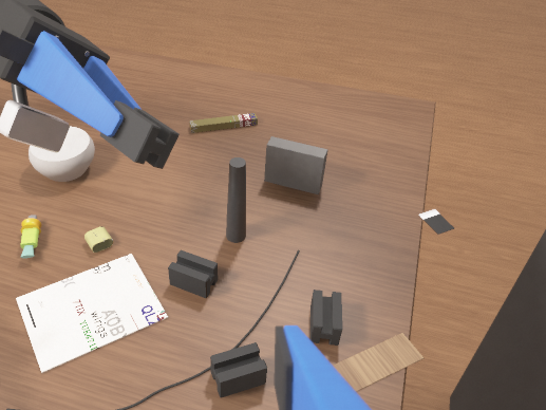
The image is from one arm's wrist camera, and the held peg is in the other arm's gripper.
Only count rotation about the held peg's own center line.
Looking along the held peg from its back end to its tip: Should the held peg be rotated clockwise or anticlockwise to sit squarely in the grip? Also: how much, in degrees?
3° anticlockwise
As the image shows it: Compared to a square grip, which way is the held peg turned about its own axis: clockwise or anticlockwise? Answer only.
Anticlockwise
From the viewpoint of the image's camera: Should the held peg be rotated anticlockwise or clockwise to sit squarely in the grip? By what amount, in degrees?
3° clockwise
